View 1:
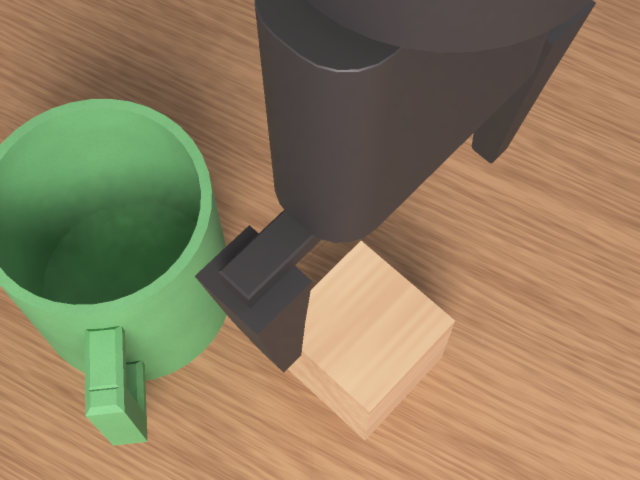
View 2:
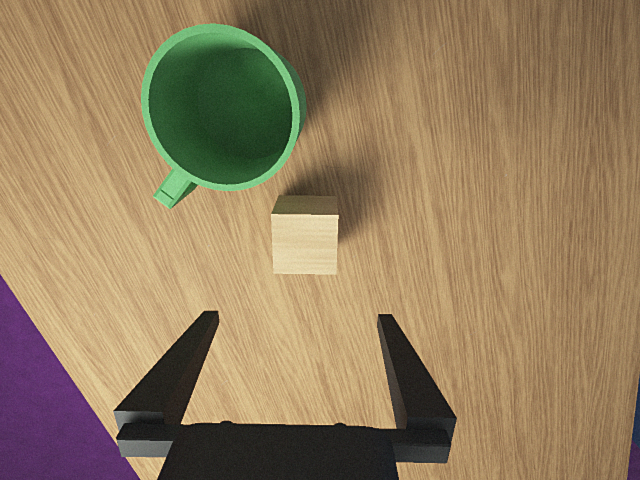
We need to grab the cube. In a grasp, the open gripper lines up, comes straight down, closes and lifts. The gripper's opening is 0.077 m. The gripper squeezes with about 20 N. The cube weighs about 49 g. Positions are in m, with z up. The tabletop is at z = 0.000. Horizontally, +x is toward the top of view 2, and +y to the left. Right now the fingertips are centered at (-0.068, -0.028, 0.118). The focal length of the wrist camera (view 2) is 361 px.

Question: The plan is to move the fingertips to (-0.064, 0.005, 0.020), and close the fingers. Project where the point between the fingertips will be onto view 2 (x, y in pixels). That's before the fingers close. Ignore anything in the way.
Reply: (262, 234)

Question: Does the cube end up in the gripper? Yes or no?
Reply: No

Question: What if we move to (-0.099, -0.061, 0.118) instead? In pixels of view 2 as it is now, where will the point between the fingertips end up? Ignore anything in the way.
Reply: (363, 367)

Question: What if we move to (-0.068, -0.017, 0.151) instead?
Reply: (266, 367)
